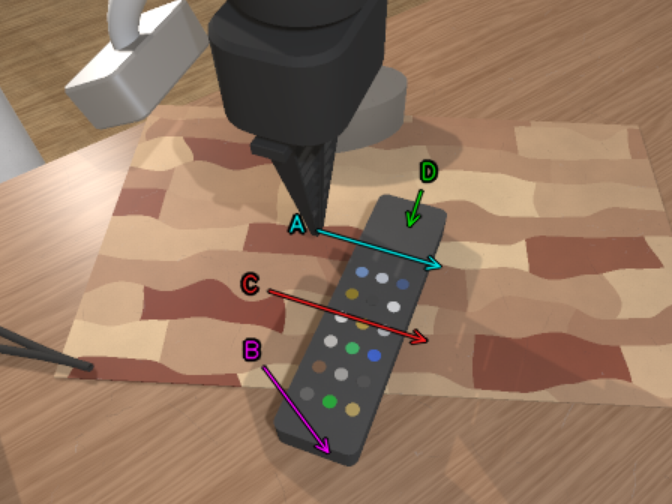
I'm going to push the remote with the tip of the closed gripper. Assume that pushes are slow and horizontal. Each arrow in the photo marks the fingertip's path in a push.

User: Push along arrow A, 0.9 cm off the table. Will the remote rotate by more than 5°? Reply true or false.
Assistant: true
